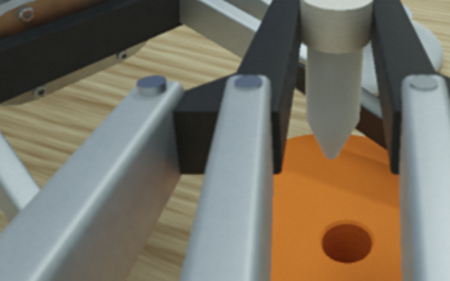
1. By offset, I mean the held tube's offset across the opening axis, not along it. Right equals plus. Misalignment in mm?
-4.6 mm
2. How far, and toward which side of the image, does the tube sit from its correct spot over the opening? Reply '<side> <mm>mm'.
left 4.6mm
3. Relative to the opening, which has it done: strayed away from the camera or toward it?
away
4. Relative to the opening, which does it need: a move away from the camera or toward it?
toward
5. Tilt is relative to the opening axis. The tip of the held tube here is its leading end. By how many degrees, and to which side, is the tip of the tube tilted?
2.0° to the left
